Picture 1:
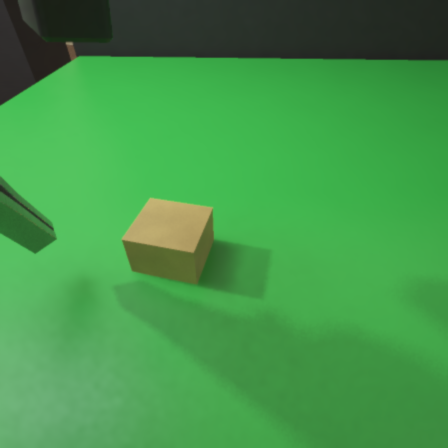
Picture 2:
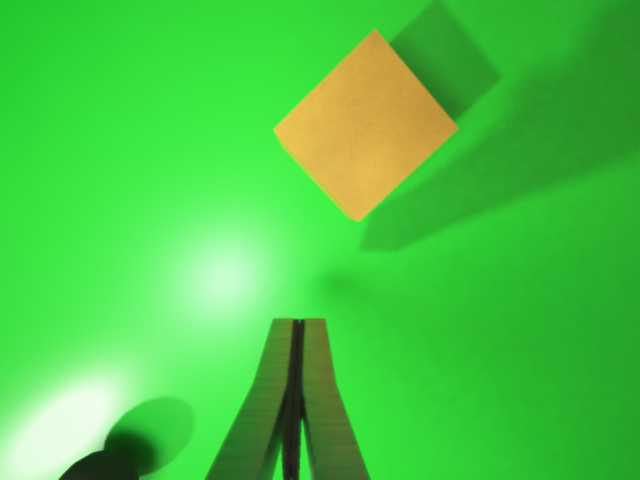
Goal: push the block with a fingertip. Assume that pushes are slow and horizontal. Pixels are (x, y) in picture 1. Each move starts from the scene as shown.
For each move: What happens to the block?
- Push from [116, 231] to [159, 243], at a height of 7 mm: It slides along with almost no turn.
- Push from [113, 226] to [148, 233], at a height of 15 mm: It slides along with almost no turn.
